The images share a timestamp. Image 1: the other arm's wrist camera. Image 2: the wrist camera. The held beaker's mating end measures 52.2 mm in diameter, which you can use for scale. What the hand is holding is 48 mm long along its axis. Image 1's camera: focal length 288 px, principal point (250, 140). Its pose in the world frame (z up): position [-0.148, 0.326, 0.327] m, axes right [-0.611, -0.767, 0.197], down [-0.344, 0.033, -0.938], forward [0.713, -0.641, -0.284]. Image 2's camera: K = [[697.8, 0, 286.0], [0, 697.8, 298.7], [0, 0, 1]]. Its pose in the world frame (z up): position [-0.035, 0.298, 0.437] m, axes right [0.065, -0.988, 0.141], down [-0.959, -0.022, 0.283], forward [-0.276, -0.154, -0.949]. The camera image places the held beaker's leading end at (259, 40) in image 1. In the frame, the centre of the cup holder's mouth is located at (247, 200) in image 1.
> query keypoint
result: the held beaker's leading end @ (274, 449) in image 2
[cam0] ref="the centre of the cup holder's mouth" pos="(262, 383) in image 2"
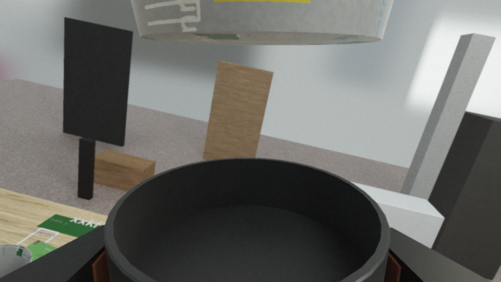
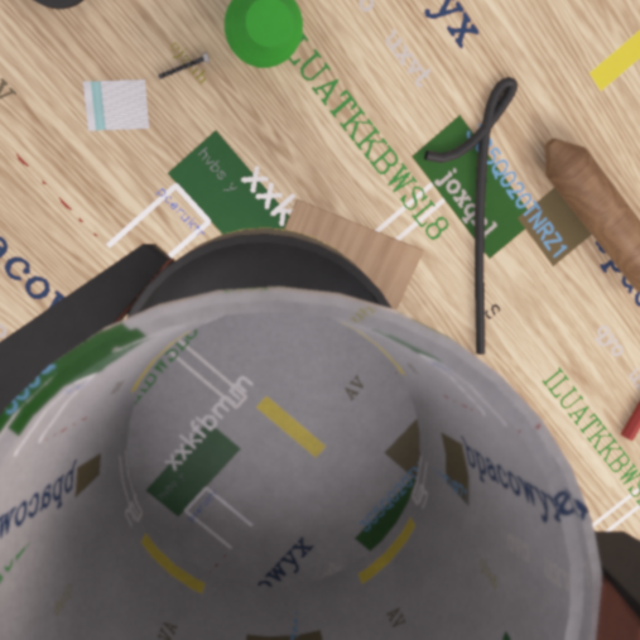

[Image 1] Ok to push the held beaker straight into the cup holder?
Yes. It's lined up and straight, so push it straight in.
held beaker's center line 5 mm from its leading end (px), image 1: (260, 17)
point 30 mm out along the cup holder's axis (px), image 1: (249, 86)
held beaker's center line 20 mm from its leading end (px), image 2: (272, 500)
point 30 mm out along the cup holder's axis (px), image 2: (258, 428)
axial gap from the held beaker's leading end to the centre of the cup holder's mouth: 40.2 mm
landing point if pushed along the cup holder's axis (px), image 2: (275, 384)
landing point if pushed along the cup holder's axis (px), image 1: (256, 197)
